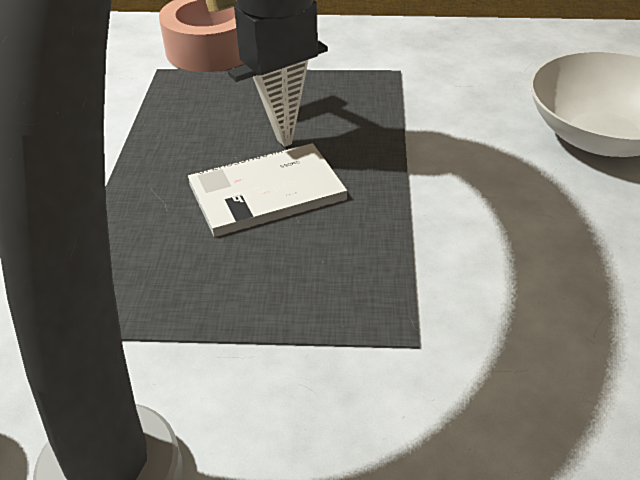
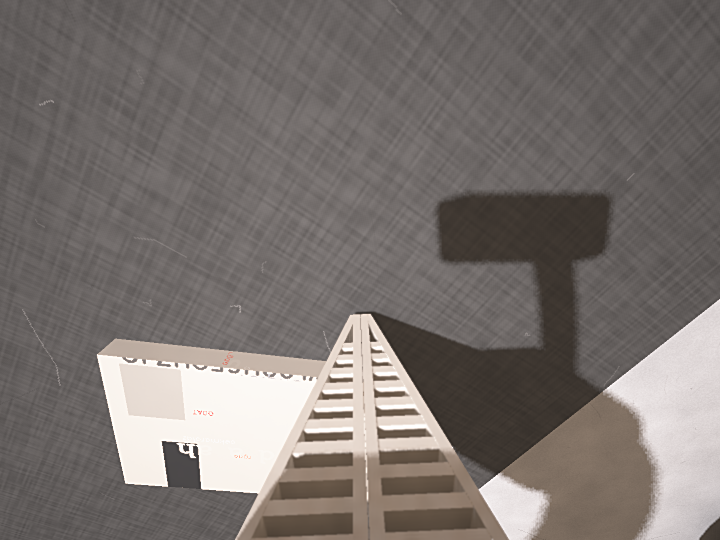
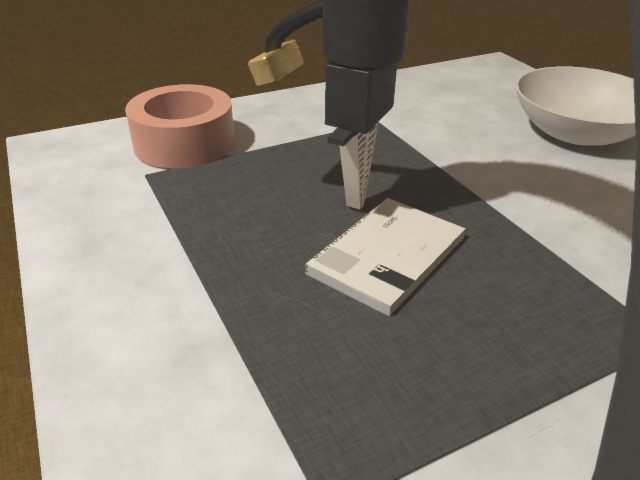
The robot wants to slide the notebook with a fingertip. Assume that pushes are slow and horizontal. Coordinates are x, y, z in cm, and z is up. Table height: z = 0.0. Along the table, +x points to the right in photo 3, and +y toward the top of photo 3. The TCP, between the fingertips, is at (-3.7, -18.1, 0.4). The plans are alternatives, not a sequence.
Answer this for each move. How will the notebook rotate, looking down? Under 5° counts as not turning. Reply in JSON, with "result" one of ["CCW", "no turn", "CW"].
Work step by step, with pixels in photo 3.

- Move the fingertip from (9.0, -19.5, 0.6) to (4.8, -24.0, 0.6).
Center of mass: (388, 250)
Path: (489, 212) to (453, 241)
Looking along the push, its line passes 3.5 cm left of the center of mass.
Pushing on the left turns it clockwise.
Answer: {"result": "CW"}

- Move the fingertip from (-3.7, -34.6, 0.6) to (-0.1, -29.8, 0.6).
Center of mass: (388, 250)
Path: (365, 324) to (406, 282)
Looking along the push, its line passes 3.5 cm right of the center of mass.
Pushing on the right turns it counterclockwise.
Answer: {"result": "CCW"}

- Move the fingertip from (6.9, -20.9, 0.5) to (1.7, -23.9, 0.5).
Center of mass: (388, 250)
Path: (469, 222) to (418, 240)
Looking along the push, its line passes 0.1 cm left of the center of mass.
That leaves almost no lever to turn it.
Answer: {"result": "no turn"}
